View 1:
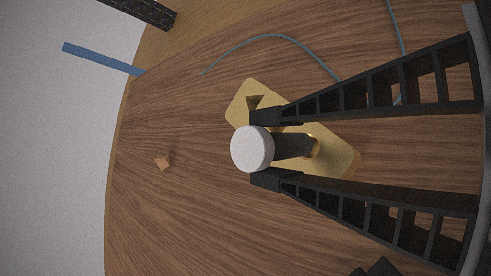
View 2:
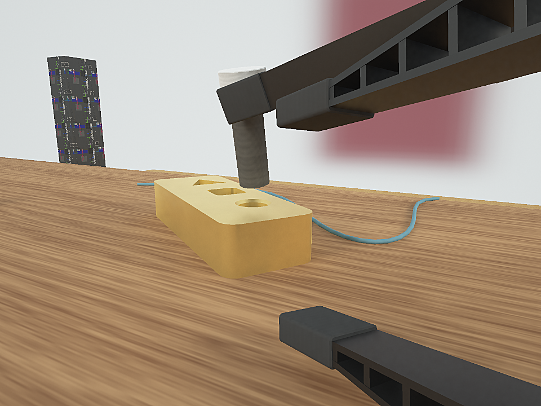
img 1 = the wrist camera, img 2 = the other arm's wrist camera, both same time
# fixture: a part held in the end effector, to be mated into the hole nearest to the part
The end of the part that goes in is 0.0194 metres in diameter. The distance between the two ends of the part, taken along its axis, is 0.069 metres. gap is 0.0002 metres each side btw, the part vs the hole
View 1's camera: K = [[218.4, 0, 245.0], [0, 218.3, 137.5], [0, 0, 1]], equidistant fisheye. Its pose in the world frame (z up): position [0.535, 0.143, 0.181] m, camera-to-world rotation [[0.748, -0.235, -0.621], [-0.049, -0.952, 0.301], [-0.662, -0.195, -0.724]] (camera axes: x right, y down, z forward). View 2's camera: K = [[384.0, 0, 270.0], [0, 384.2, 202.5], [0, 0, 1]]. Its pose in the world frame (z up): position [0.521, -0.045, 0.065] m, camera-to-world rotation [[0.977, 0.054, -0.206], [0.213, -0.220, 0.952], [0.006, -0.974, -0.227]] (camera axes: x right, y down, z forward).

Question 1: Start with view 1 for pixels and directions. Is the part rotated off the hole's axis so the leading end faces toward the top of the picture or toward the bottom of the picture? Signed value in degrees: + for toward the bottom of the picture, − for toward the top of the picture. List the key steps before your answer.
Leading end at (302, 144)
50 mm back along its center line: (266, 147)
If it were straight, that would be at (267, 131)
The difference has a component of 15.6 px toward the bottom of the picture
At about 1.56 px/mm, that's 15.6 / 1.56 = 10.0 mm
Its back end leans asin(10.0 / 50) = 12° that way, so its leading end points toward the top of the picture
=> -12
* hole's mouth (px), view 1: (308, 146)
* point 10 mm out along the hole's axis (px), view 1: (303, 144)
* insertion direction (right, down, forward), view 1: [0.66, 0.19, 0.72]
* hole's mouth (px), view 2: (253, 202)
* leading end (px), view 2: (254, 182)
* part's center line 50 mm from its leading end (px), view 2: (245, 103)
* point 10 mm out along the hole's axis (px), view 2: (253, 187)
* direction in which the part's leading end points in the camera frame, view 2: [0.09, 0.91, 0.40]
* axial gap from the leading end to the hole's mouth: 13.3 mm
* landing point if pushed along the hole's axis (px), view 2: (254, 203)
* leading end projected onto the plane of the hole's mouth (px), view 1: (309, 146)
